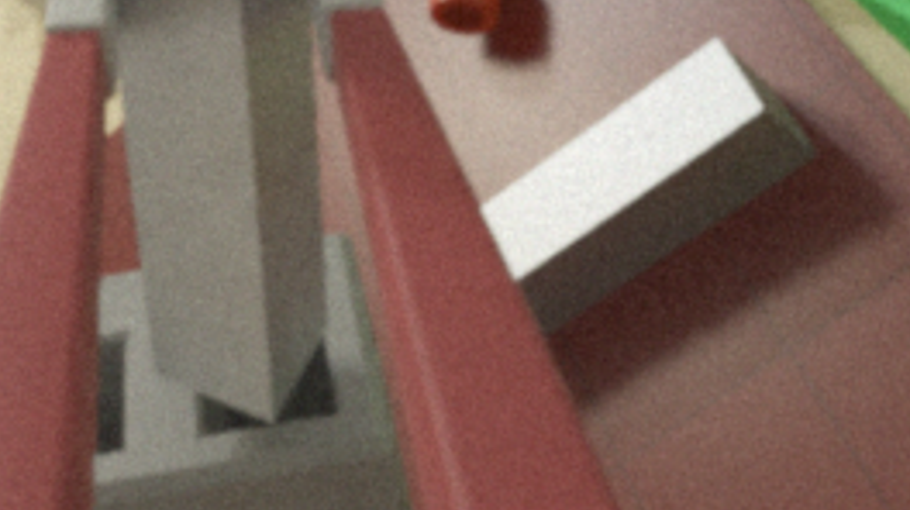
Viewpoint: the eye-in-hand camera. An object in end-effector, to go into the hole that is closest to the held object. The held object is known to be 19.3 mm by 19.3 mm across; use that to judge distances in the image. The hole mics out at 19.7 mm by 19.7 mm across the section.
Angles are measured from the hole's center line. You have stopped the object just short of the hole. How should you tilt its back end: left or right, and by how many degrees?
Left, 9°
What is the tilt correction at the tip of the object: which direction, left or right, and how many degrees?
Right, 9°
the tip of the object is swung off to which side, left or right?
left
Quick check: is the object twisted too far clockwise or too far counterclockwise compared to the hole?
clockwise
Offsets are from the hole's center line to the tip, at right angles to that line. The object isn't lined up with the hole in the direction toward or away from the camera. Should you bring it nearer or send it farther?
Farther
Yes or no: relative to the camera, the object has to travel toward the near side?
No
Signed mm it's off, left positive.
2.3 mm
